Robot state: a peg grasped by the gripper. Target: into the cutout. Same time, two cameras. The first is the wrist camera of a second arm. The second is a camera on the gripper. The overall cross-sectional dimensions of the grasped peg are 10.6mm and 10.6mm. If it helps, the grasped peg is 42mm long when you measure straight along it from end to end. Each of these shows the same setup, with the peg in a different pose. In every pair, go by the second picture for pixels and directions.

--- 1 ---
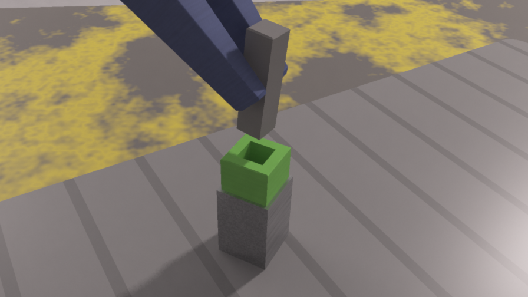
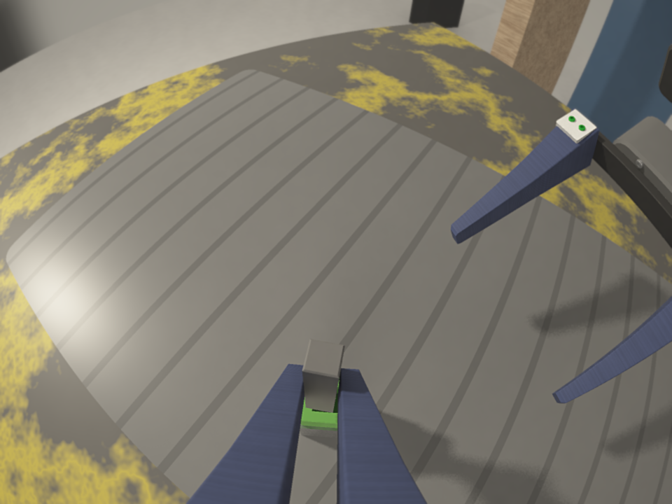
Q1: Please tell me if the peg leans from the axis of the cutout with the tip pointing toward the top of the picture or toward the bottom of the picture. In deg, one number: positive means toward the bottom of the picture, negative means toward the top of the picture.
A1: 5

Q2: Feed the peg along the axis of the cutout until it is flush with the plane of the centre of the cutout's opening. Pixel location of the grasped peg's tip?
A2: (321, 402)

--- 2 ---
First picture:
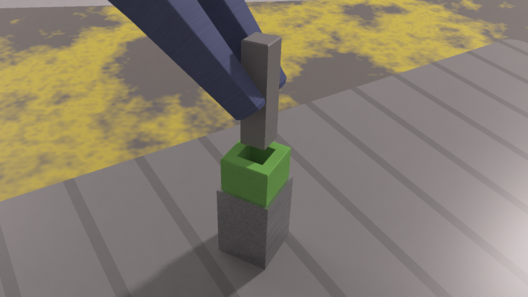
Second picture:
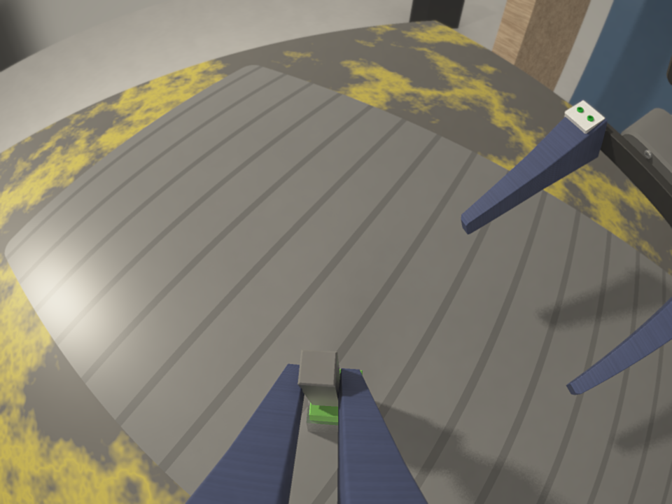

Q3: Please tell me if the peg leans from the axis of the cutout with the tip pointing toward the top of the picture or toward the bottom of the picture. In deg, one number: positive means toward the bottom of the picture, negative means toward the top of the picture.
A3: -2

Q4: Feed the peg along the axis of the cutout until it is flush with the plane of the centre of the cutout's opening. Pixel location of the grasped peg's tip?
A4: (326, 394)

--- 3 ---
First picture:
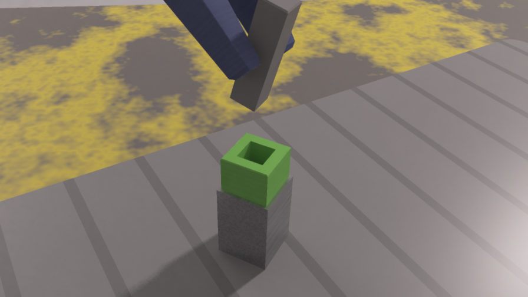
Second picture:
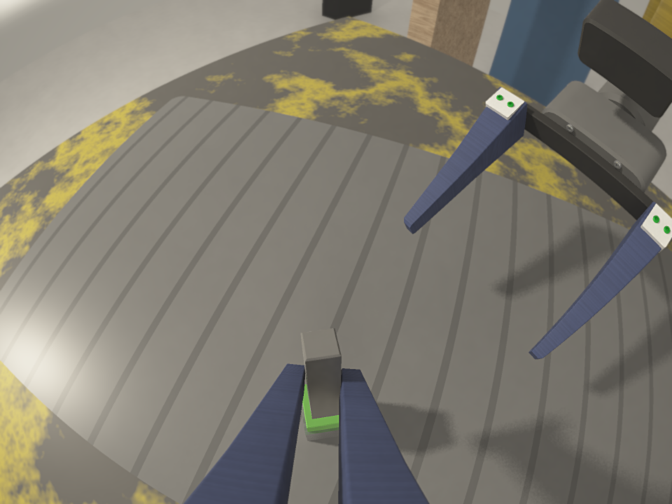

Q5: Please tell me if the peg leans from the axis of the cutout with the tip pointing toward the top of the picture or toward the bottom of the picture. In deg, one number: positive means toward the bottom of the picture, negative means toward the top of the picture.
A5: 15

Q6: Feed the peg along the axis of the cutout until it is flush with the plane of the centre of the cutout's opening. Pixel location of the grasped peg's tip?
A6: (323, 414)

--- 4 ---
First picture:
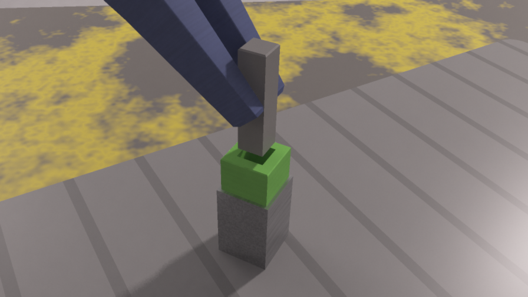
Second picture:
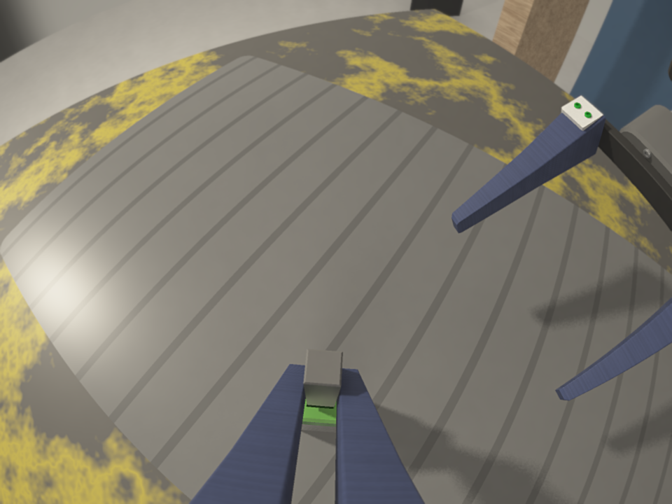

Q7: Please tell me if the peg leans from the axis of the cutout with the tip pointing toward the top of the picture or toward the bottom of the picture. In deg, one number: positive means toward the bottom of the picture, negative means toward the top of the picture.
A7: 0

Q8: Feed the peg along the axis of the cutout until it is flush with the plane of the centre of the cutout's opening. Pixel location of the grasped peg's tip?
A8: (321, 394)

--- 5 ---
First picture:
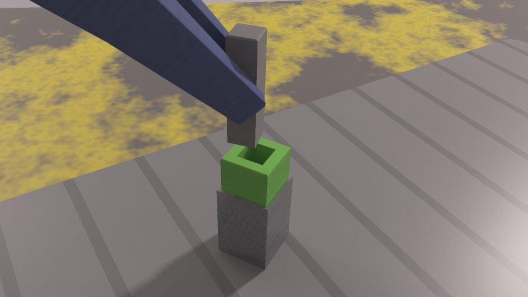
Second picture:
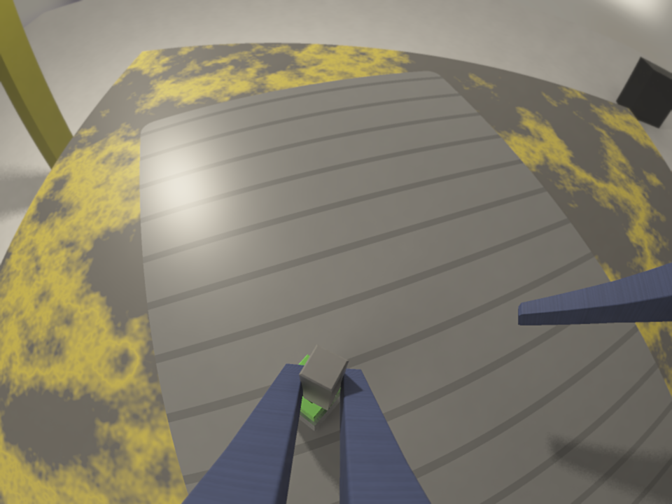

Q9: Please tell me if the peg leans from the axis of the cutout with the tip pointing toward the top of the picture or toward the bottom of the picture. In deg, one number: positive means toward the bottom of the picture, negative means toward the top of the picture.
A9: 0

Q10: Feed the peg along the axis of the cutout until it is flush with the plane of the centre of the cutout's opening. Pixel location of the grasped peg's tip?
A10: (321, 397)
